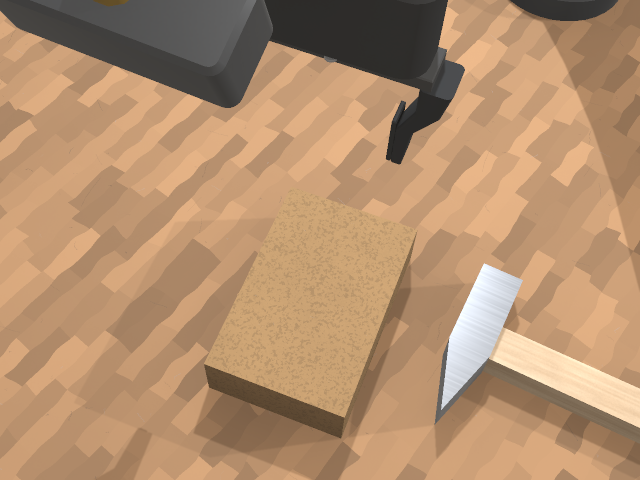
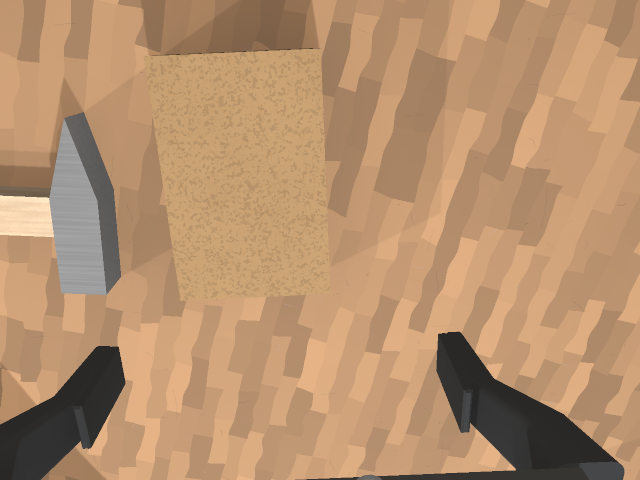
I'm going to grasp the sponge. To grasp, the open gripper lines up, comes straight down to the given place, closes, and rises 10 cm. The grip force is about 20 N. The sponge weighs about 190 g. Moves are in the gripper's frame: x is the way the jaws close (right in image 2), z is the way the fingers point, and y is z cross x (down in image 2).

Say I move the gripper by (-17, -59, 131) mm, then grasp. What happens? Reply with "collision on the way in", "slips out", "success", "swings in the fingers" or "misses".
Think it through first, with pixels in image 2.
Open fingertips: (159, 88) and (338, 82)
Their height above the table: 6 mm
Way in: clear.
The fingers overlap it by 24 mm from their tips.
Width at the pads: 70 mm
Once gripped, the pads press on it head-on.
Weight: about 190 g
Center of mass: (248, 176), 40 mm horizontally from the middle of where it's gripped
The pads can hold that.
Answer: success

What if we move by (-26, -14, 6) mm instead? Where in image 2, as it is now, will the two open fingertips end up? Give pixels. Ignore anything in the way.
(20, 307) and (333, 295)

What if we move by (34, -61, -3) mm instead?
(233, 122) and (611, 108)

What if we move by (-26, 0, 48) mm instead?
(91, 287) and (327, 277)

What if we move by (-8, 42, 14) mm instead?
(134, 456) and (394, 445)
